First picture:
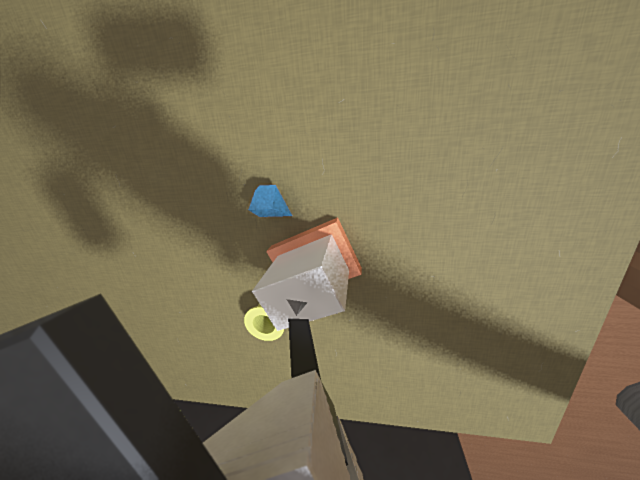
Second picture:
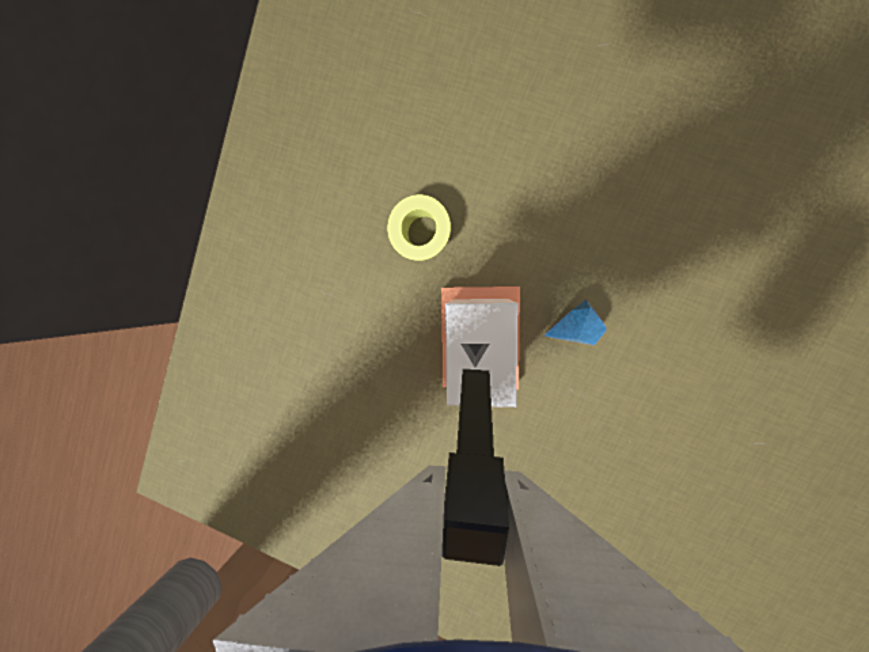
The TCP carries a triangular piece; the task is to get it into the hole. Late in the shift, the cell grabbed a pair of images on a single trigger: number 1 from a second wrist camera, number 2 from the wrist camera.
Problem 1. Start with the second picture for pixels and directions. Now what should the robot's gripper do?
Tilt the triangular piece's rear end 20.2° up in the image, pivoting on its tip. Roll it 3.2° counterclockwise, as seen from its rear end. Move the triangular piece 5.9 mm up in the image. Then guide it straight in.
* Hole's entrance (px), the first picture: (296, 306)
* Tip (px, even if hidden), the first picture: (297, 323)
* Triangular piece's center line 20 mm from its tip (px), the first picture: (300, 347)
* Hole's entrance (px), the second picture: (475, 352)
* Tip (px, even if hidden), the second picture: (475, 374)
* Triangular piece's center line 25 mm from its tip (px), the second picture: (475, 417)
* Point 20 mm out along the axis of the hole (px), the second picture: (474, 361)
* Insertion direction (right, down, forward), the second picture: [0.13, -0.12, 0.98]
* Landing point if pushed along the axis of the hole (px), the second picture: (475, 364)
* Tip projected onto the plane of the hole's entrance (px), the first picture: (304, 302)
